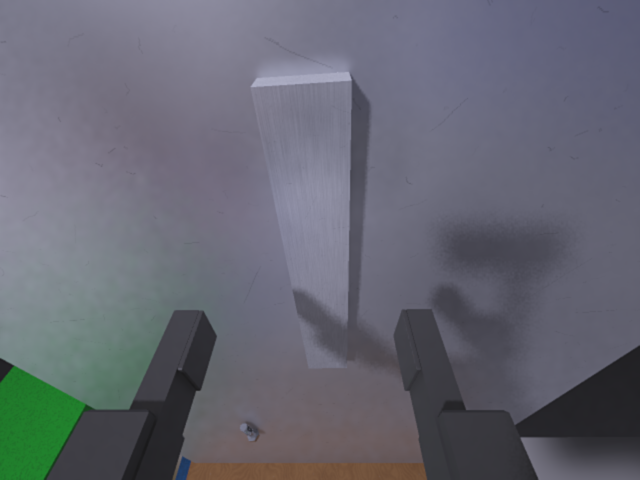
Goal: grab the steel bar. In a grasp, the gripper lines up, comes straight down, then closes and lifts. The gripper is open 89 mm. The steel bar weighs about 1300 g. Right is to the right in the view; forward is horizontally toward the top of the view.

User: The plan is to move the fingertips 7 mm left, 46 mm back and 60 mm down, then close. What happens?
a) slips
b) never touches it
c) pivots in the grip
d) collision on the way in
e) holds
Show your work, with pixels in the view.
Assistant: Open fingertips: [241, 283] and [359, 283]
Their height above the table: 9 mm
Way in: clear.
The fingers overlap it by 6 mm from their tips.
Width at the pads: 41 mm
Once gripped, the pads press on it head-on.
Weight: about 1300 g
Center of mass: [320, 282], 0 mm horizontally from the middle of where it's gripped
The pads can hold that.
Answer: e

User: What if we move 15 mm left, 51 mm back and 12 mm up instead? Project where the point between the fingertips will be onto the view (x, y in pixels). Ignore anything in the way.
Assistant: [280, 388]

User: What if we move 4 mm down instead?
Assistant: [303, 316]
